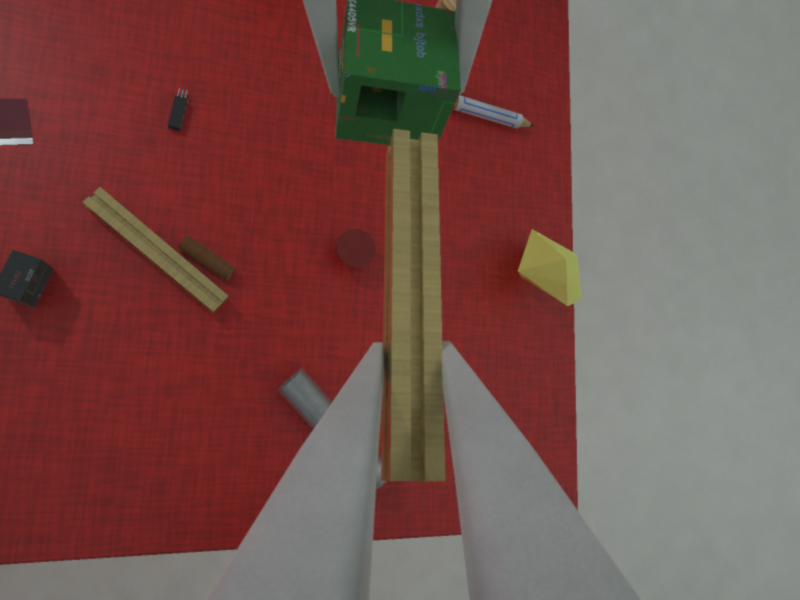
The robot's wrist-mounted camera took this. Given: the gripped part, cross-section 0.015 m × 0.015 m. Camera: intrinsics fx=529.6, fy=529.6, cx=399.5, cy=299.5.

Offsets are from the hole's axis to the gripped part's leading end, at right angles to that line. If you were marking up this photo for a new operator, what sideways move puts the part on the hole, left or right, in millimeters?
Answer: Left, 11 mm
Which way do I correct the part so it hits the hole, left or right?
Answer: left
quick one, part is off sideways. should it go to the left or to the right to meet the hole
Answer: to the left
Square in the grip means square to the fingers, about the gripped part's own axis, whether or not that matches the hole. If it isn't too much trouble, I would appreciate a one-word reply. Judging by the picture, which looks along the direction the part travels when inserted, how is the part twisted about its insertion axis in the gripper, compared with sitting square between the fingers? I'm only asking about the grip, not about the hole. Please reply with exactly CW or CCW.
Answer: CW
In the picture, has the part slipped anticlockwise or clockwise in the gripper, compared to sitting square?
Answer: clockwise
